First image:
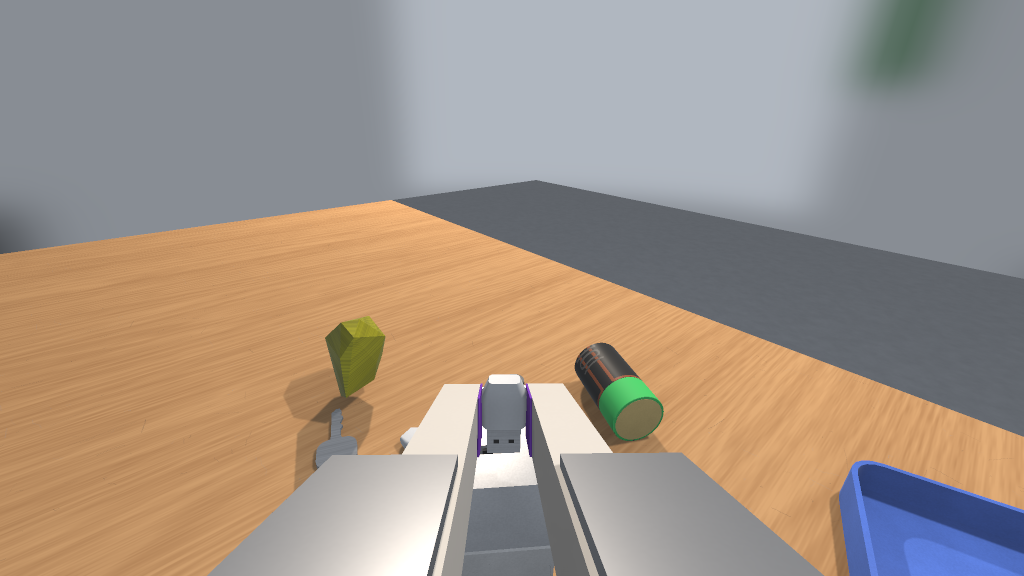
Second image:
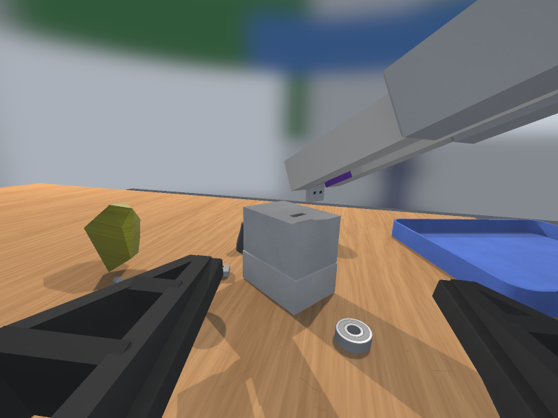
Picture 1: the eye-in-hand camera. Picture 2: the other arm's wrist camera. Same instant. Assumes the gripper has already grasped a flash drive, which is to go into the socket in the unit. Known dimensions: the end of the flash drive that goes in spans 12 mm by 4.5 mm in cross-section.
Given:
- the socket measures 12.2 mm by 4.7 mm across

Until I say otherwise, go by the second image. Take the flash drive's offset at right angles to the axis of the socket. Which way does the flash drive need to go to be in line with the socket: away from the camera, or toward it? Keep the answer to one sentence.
It needs to go away from the camera.
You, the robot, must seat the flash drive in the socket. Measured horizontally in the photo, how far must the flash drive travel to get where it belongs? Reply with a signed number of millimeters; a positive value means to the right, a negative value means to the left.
-10.2 mm
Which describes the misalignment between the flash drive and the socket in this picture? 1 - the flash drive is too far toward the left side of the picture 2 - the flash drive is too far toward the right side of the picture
2
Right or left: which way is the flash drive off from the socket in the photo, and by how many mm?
Right, 10.2 mm
